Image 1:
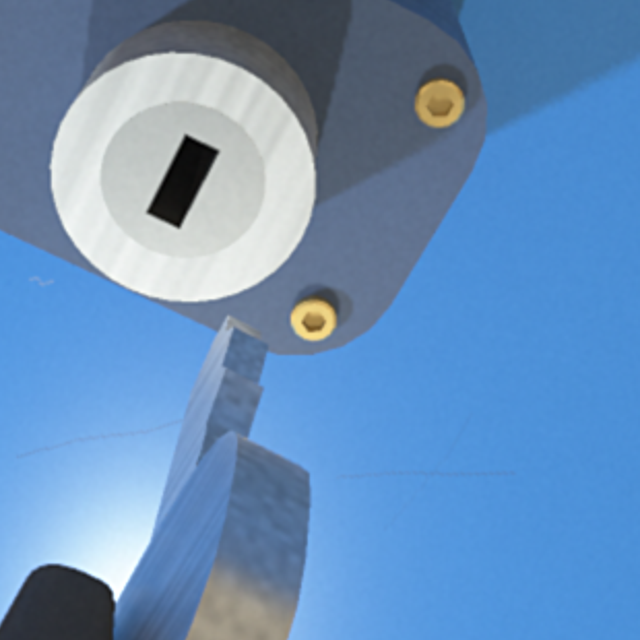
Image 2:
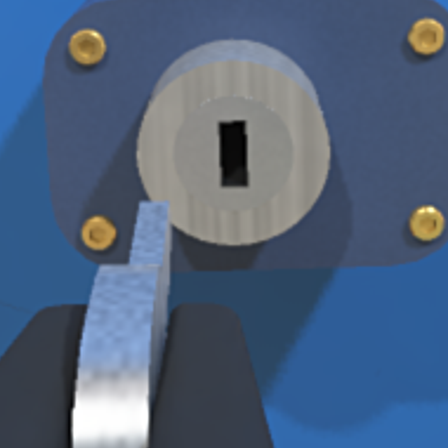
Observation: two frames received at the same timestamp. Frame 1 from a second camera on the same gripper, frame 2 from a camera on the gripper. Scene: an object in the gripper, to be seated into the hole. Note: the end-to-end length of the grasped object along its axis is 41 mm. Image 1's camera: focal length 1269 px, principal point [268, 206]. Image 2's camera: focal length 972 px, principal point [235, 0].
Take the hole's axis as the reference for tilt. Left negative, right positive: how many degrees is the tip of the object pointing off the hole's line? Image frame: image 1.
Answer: 1.7°

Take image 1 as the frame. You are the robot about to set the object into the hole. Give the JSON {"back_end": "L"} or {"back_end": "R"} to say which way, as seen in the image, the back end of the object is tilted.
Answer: {"back_end": "L"}

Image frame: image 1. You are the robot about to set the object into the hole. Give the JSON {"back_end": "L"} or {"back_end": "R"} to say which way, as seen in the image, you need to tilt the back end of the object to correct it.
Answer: {"back_end": "R"}

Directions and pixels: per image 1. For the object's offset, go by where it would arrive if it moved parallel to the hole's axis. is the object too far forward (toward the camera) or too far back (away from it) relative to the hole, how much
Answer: too far back, 1.8 mm

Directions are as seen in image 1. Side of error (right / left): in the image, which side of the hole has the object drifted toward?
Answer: Right

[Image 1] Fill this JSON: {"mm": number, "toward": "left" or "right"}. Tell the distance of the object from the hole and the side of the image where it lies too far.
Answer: {"mm": 6.2, "toward": "right"}
